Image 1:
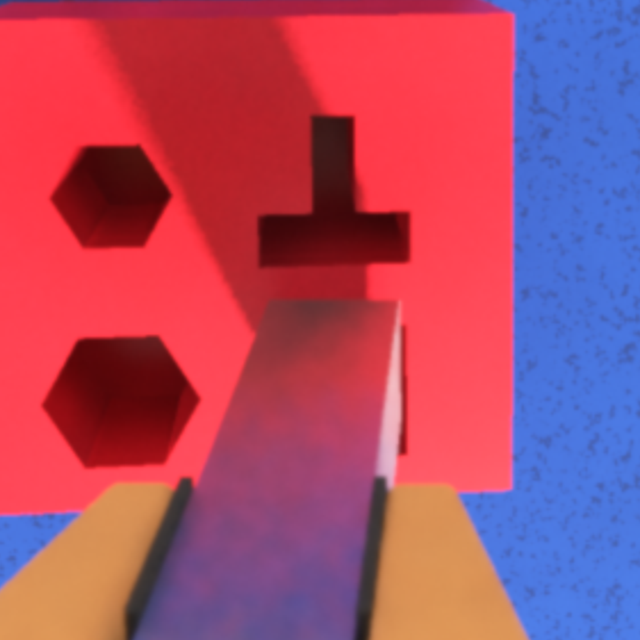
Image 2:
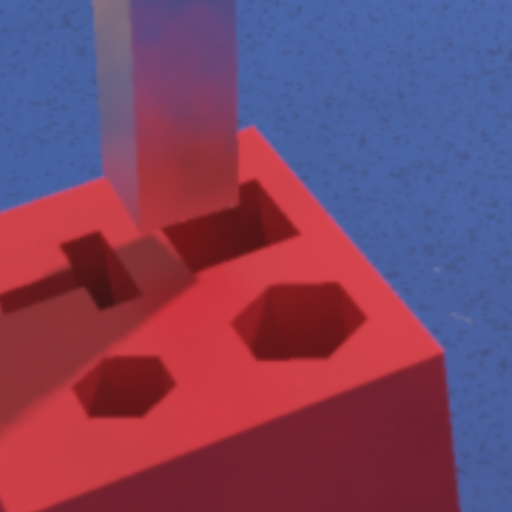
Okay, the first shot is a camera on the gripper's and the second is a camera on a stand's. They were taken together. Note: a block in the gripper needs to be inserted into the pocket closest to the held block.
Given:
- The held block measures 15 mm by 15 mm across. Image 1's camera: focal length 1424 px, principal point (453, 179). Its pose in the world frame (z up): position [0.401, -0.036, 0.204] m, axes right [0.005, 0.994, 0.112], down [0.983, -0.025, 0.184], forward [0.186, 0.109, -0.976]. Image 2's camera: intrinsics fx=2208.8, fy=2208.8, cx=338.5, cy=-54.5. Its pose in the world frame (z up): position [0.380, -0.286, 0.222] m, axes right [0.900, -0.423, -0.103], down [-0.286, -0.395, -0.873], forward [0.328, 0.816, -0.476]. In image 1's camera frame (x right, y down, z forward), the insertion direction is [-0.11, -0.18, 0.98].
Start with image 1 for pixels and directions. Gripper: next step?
Tilt the block's rear end 7° right and 4° towards the camera, pivoting on its leading end. Shift the block 7.5 mm away from the camera. Then push it straight in.
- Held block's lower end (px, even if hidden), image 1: (336, 357)
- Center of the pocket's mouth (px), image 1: (338, 393)
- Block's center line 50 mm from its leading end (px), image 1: (283, 583)
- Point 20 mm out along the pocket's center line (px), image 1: (344, 453)
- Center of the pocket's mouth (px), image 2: (225, 224)
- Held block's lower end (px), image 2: (170, 193)
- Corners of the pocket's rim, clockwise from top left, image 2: (150, 214), (255, 177), (302, 234), (192, 274)
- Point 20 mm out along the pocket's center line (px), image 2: (207, 110)
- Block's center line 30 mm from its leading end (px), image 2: (164, 21)
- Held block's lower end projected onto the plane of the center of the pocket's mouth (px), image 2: (178, 242)
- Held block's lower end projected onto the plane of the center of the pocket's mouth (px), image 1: (333, 335)
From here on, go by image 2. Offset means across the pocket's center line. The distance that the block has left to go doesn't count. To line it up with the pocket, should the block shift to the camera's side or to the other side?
the other side
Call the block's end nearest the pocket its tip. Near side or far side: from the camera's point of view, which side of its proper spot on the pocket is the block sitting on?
Near side
